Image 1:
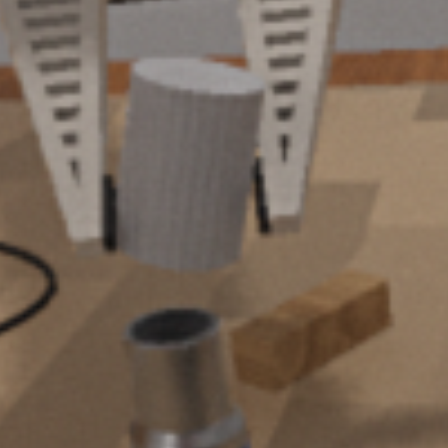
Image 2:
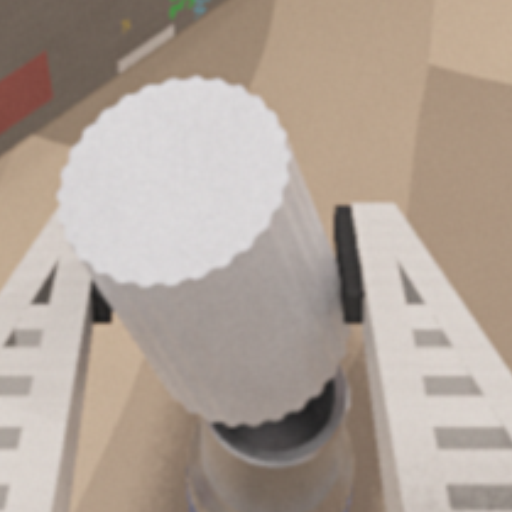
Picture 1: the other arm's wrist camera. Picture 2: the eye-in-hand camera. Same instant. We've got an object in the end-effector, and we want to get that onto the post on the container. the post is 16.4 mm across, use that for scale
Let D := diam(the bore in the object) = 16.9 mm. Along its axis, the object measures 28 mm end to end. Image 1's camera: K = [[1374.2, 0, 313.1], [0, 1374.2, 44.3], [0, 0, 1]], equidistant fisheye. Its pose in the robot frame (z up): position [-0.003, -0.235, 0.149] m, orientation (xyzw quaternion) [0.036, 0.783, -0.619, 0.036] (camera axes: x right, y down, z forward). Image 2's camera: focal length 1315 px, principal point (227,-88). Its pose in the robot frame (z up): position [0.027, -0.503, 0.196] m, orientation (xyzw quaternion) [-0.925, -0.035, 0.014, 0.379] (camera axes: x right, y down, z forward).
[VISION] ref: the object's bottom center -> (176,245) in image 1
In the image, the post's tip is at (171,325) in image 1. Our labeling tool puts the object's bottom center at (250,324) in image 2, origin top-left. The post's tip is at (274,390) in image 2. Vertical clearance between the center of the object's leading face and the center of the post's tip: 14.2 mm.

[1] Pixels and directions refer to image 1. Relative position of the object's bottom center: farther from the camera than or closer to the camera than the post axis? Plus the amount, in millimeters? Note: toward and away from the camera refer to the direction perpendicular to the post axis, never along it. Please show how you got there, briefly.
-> Image 1: bottom at (176,245), post at (171,325)
Image 2: bottom at (250,324), post at (274,390)
Let g be the gap along the axis, d the offset away from image 1's camera, and s the offset to the right in image 1
s ≈ 2.8 mm
In image 1 it looks 12.6 mm out along the axis: 0.91 g + 0.41 d = 12.6
In image 2 it looks 6.1 mm out along the axis: 0.41 g - 0.9 d - 0.13 s = 6.1
Solving: g = 14.2 mm, d = -0.7 mm
Final answer: 0.7 mm closer
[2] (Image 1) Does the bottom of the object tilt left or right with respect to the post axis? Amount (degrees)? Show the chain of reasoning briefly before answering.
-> Bottom at (176,245)
20 mm back along its center line: (192,126)
If it were straight, that would be at (159,126)
The difference has a component of 32.2 px right
At about 6.4 px/mm, that's 32.2 / 6.4 = 5.0 mm
Its top leans asin(5.0 / 20) = 14° that way, so its bottom points left
Final answer: 14 degrees left
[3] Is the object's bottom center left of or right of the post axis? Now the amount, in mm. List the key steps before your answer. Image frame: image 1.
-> Bottom at (176,245), post at (171,325)
Gap along the axis ≈ 14.2 mm
Pushed straight on, it lands at (188,325)
Its miss has a component of 16.8 px right
Scale that way ≈ 6.1 px/mm
Offset = 16.8 / 6.1 = 2.8 mm
Final answer: 2.8 mm right
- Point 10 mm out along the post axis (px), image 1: (162,270)
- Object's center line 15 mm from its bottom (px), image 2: (212,251)
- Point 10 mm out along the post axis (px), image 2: (276,348)
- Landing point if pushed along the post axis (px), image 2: (248,386)
